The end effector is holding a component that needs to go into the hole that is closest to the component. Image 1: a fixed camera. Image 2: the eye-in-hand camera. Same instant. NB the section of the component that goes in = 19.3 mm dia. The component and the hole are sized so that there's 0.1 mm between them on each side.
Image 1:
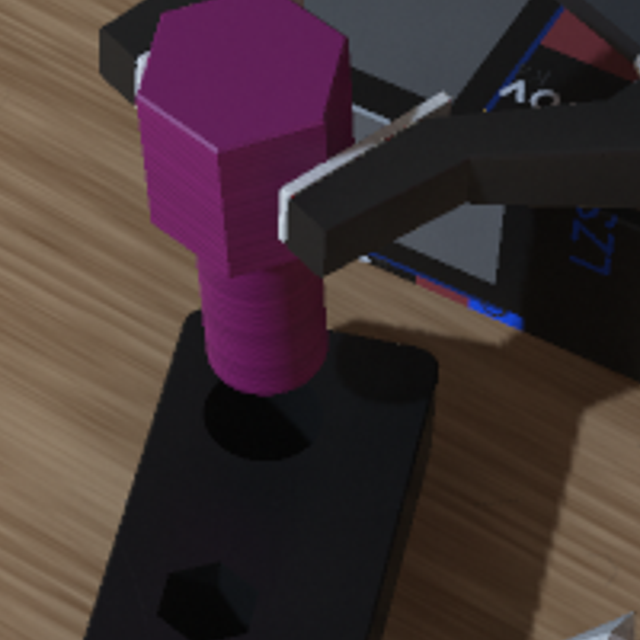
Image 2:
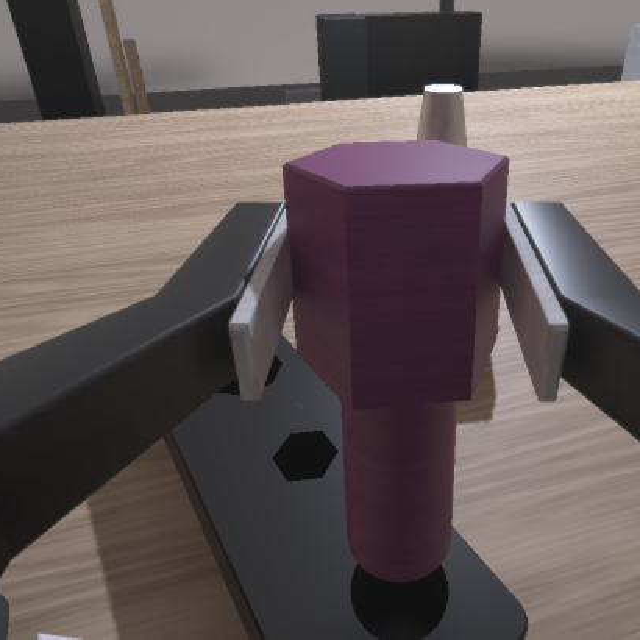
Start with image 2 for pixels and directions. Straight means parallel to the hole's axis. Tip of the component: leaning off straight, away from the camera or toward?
Toward
